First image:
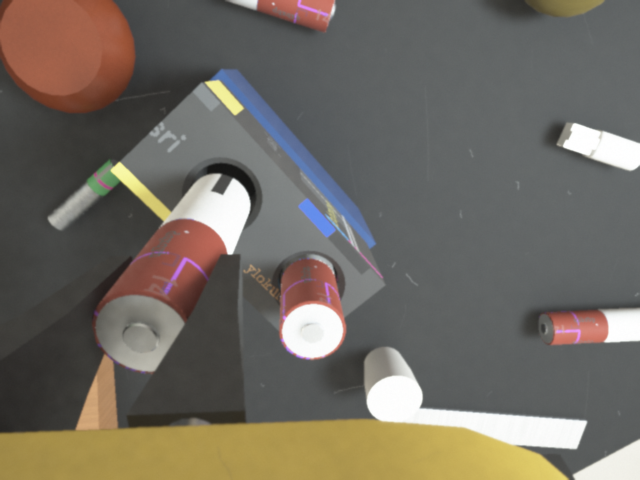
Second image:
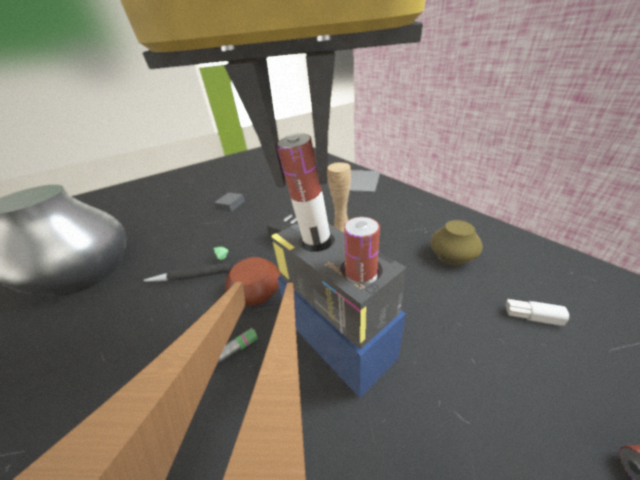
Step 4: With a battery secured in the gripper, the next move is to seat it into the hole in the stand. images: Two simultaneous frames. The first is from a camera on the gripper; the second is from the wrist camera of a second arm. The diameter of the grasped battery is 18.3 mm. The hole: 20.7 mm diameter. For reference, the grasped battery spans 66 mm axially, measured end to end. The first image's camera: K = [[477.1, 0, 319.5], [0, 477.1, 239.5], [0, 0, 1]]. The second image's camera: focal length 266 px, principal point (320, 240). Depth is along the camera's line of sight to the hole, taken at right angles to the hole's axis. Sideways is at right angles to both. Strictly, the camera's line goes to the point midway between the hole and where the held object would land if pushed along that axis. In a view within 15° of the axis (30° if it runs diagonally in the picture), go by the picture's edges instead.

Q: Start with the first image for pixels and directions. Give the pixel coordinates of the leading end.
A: (219, 202)

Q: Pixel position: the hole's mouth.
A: (222, 197)

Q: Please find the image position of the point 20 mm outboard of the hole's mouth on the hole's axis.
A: (212, 215)

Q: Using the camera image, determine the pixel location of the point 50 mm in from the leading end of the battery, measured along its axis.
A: (168, 290)

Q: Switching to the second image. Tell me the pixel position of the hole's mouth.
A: (316, 240)

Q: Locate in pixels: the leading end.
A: (315, 235)

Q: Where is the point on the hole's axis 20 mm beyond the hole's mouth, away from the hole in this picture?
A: (314, 215)

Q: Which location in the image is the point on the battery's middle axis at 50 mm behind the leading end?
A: (300, 167)

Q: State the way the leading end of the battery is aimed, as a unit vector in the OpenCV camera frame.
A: [0.16, 0.73, 0.67]

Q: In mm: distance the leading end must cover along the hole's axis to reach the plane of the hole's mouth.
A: 4.7 mm

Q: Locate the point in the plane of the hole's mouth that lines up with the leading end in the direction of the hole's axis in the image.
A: (316, 241)

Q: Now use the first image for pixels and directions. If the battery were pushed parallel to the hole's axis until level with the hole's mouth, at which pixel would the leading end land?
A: (221, 198)

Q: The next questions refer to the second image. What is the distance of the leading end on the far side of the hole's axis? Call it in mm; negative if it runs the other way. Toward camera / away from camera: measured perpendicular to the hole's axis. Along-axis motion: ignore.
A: -0.5

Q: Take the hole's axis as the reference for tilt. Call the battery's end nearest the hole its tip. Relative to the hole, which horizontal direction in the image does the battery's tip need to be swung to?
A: Left

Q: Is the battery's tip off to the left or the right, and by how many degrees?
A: The right, 5.0°

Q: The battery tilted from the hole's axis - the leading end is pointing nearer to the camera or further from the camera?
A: further

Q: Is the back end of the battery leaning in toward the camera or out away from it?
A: toward
